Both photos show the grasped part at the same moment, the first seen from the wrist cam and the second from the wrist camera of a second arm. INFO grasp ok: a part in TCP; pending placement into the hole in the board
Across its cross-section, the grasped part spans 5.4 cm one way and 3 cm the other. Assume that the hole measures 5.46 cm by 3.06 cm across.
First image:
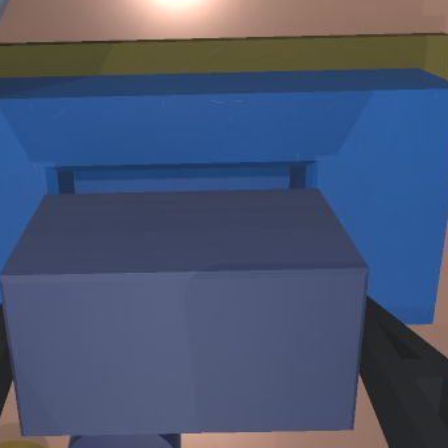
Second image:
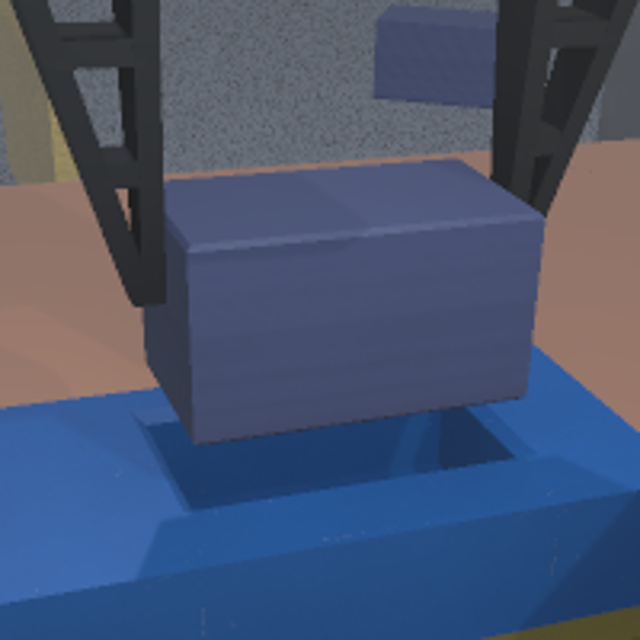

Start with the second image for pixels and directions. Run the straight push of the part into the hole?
Yes. It's lined up and straight, so slide it straight in.

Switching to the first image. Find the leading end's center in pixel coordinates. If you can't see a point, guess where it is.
(182, 256)

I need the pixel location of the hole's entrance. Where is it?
(183, 236)

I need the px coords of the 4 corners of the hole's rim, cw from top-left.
(55, 175), (308, 169), (301, 292), (67, 297)

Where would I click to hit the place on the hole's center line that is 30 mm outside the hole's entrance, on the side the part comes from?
(185, 322)

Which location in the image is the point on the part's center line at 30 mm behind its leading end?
(185, 359)

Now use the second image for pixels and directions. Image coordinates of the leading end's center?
(333, 383)

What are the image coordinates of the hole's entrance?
(331, 432)

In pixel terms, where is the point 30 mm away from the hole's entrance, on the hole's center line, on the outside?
(335, 257)

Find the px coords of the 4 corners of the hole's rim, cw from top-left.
(145, 414), (443, 374), (521, 450), (193, 503)

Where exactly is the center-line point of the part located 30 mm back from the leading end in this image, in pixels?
(337, 199)

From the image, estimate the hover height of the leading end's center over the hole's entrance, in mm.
9.0 mm

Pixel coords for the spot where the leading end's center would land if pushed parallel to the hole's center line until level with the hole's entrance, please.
(332, 433)

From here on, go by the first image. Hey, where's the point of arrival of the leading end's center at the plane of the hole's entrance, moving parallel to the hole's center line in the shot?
(182, 234)
